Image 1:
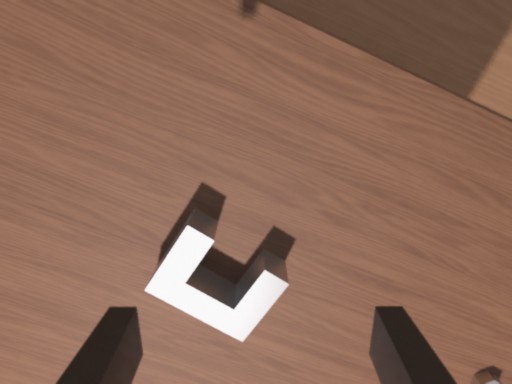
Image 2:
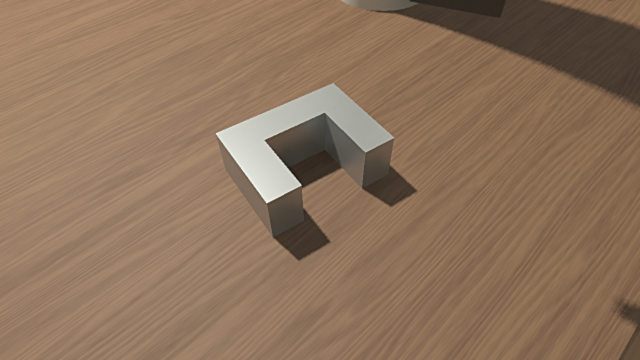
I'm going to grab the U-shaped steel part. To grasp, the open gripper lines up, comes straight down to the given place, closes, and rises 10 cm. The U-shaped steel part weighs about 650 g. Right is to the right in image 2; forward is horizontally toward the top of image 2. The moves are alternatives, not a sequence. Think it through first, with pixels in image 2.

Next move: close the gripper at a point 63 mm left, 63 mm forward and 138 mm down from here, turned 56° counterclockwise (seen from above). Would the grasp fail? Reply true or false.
Open fingertips: [258, 114] and [315, 180]
Their height above the table: 8 mm
Way in: clear.
The fingers overlap it by 22 mm from their tips.
Width at the pads: 18 mm
Once gripped, the pads press on it head-on.
Weight: about 650 g
Center of mass: [300, 149], 14 mm horizontally from the middle of where it's gripped
The pads can hold that.
Answer: false

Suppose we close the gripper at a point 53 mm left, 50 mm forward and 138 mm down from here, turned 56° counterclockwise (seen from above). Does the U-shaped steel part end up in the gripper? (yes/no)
Open fingertips: [272, 129] and [334, 200]
Their height above the table: 8 mm
Way in: clear.
The fingers overlap it by 22 mm from their tips.
Width at the pads: 18 mm
Once gripped, the pads press on it head-on.
Weight: about 650 g
Center of mass: [300, 149], 13 mm horizontally from the middle of where it's gripped
The pads can hold that.
Answer: yes

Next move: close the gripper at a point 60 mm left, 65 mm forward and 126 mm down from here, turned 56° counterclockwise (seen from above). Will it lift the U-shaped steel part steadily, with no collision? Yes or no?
Open fingertips: [261, 97] and [321, 164]
Their height above the table: 20 mm
Way in: clear.
The fingers overlap it by 10 mm from their tips.
Width at the pads: 18 mm
Once gripped, the pads press on it head-on.
Weight: about 650 g
Center of mass: [300, 149], 14 mm horizontally from the middle of where it's gripped
The pads can hold that.
Answer: Yes
